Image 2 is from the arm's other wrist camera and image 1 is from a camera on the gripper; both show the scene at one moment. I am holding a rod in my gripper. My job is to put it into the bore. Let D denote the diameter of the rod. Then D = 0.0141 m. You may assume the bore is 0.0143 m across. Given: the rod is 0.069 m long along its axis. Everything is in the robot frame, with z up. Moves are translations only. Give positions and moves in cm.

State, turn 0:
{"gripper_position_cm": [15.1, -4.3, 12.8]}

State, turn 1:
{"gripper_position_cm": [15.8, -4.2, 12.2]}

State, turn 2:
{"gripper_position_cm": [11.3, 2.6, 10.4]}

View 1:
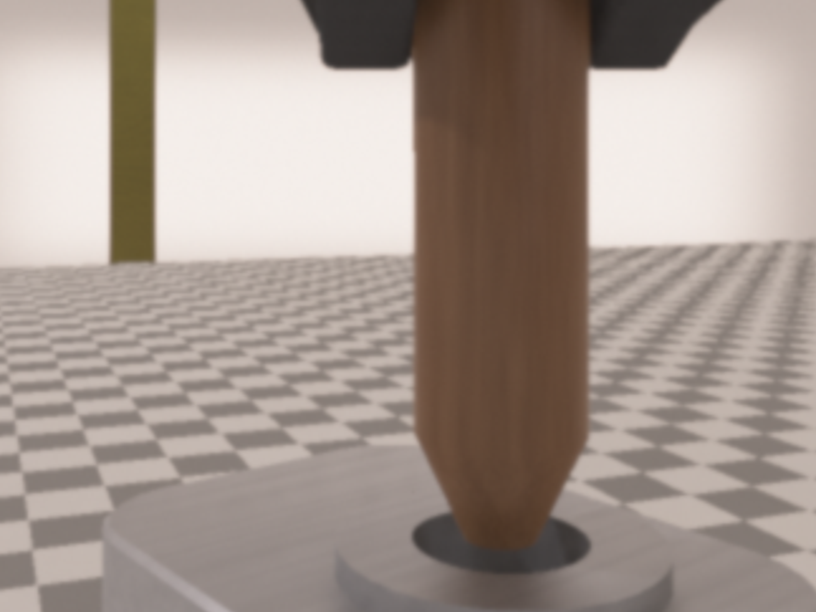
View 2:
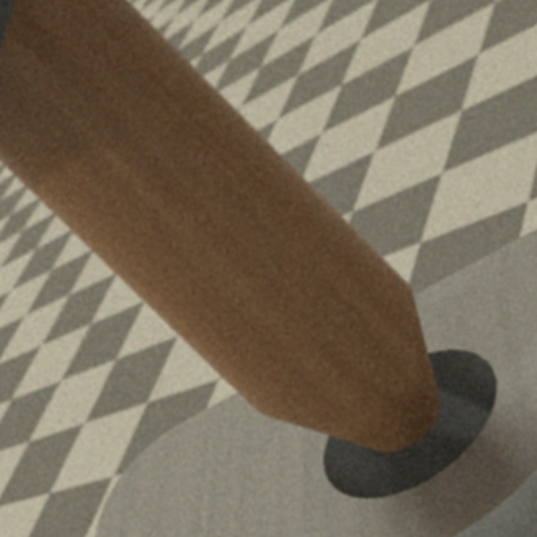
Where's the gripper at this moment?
[11.3, 2.6, 10.4]

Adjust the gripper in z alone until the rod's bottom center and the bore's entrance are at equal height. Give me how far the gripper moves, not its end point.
[0.0, 0.0, 0.0]

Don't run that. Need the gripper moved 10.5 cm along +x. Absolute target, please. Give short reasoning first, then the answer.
Now at [11.3, 2.6, 10.4]
Move by [10.5, 0.0, 0.0]
x: 11.3 + 10.5 = 21.8
y: 2.6 + 0.0 = 2.6
z: 10.4 + 0.0 = 10.4
So: [21.8, 2.6, 10.4]
